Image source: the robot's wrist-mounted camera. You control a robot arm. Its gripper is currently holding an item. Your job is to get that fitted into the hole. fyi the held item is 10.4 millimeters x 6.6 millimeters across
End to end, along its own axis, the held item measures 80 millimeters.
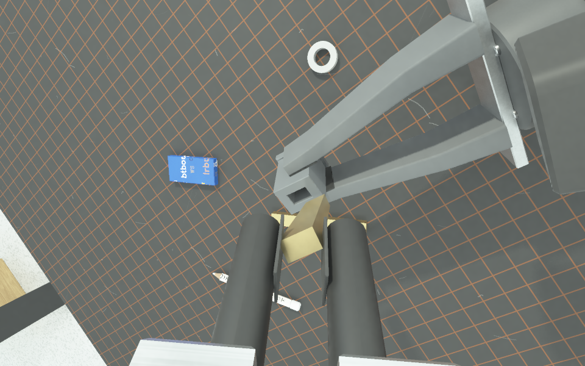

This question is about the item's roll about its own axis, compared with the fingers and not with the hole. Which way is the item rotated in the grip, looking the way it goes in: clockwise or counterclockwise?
counterclockwise
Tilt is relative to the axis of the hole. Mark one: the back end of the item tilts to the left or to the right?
left
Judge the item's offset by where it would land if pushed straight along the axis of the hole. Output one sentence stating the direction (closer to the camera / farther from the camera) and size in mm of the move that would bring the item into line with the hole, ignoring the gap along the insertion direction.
Move it 3 mm farther from the camera.
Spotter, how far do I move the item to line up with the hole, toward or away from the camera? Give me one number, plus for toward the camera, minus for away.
-3 mm
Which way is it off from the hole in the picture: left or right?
Right
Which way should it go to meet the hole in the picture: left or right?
Left
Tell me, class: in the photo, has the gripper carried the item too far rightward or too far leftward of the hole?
It has carried it too far rightward.
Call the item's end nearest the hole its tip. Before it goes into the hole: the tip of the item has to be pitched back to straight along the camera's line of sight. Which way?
Toward the lens
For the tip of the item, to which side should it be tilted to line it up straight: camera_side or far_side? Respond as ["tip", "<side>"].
["tip", "camera_side"]
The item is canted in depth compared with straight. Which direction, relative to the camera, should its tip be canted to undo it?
Toward the camera
